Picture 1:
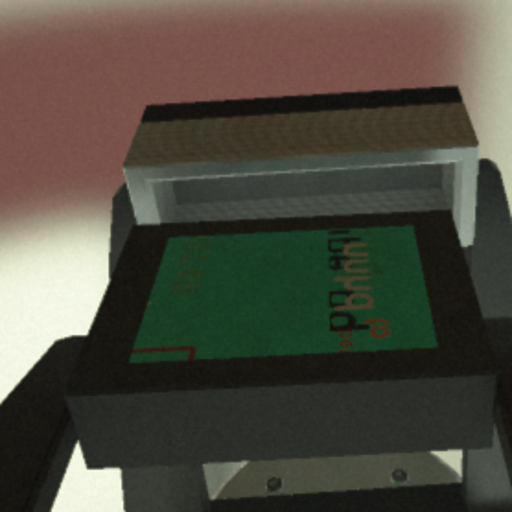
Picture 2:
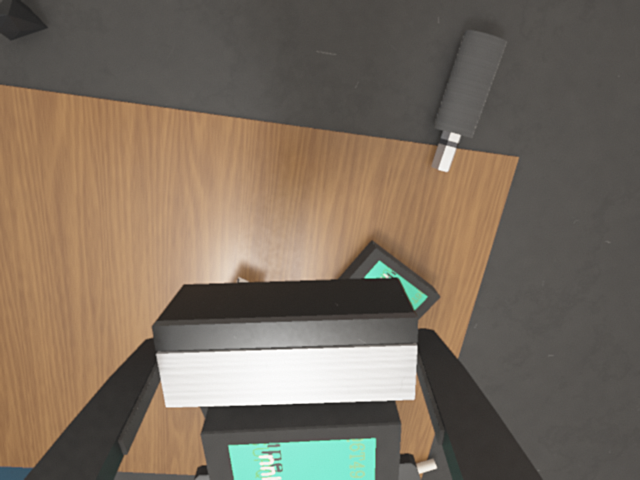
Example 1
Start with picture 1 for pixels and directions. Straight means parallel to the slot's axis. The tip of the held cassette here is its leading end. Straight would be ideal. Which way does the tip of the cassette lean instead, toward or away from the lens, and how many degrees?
Away from the lens, 5°
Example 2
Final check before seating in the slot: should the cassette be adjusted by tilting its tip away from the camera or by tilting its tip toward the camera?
It should be adjusted by tilting its tip 5° toward the camera.
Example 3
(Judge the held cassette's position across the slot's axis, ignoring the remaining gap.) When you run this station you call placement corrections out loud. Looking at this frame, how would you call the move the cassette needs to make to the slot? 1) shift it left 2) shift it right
2
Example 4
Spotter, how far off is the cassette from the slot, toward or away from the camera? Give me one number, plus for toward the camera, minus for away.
-1.9 mm
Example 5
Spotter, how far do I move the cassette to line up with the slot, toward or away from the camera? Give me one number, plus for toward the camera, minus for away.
+1.9 mm
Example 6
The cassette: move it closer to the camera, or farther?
Closer
